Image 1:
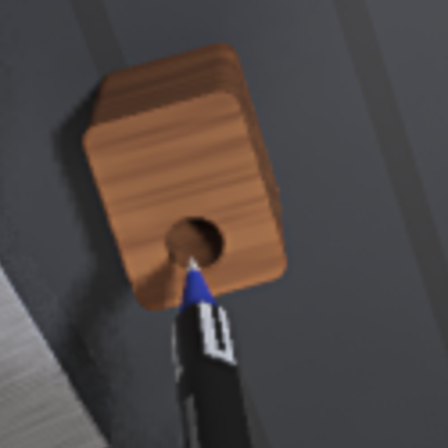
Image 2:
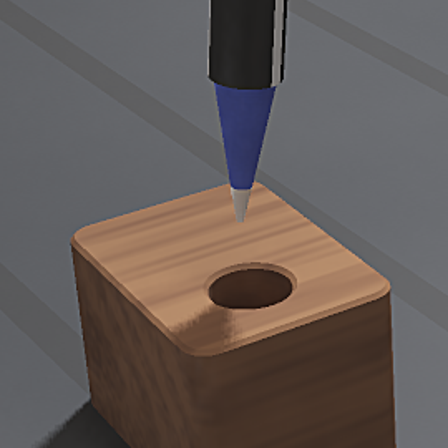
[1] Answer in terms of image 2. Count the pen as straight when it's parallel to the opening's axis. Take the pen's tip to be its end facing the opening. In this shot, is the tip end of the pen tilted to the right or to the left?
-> It's tilted to the left.
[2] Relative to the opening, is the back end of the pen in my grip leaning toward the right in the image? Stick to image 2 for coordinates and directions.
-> Yes
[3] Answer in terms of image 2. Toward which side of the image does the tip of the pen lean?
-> Left
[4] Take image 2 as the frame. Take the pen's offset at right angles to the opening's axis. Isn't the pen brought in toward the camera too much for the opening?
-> No
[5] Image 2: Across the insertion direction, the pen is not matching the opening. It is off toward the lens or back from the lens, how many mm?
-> Back from the lens, 2.0 mm.
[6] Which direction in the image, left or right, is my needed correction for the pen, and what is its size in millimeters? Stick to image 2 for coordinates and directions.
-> Right, 0.7 mm
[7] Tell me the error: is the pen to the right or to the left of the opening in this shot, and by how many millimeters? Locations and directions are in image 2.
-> To the left, 0.7 millimeters
